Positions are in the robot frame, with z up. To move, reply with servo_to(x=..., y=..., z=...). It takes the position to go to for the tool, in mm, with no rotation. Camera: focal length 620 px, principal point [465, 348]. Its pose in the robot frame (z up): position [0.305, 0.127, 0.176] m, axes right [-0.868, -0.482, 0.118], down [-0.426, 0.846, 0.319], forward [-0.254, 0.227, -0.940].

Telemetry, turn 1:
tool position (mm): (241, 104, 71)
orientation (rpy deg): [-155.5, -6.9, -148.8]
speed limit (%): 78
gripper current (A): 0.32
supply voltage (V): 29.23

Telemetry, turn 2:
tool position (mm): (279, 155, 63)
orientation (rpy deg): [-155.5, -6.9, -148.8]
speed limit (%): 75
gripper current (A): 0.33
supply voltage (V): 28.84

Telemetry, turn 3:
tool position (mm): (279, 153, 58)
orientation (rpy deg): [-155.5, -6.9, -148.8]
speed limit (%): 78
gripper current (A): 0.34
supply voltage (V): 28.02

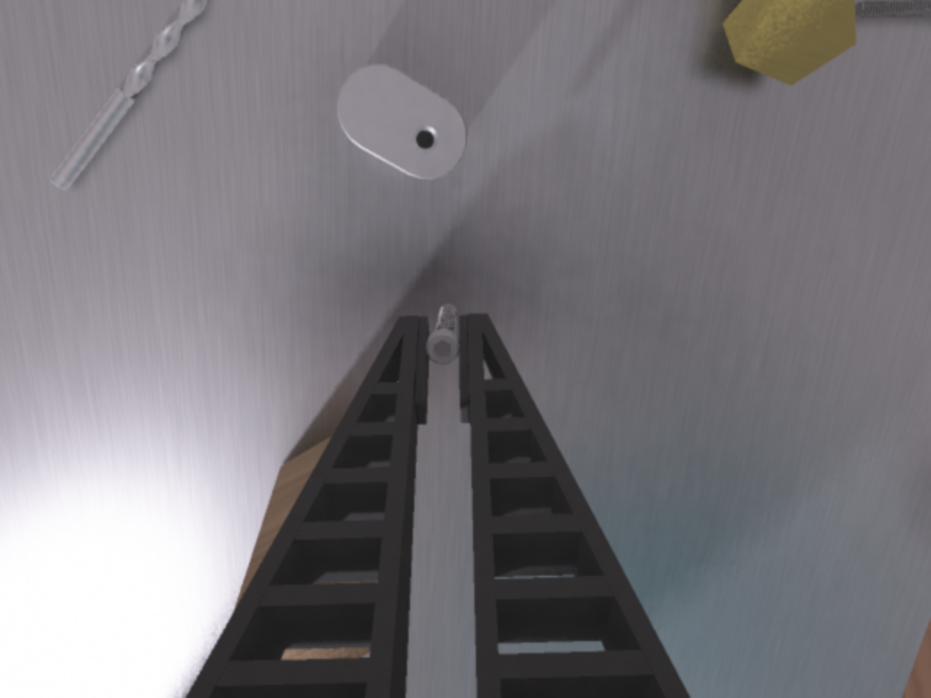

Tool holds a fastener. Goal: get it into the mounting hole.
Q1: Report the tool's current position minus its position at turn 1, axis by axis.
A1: (38, 49, -13)
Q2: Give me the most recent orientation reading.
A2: [-155.5, -6.9, -148.8]
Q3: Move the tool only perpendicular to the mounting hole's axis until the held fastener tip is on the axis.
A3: servo_to(x=301, y=122, z=58)
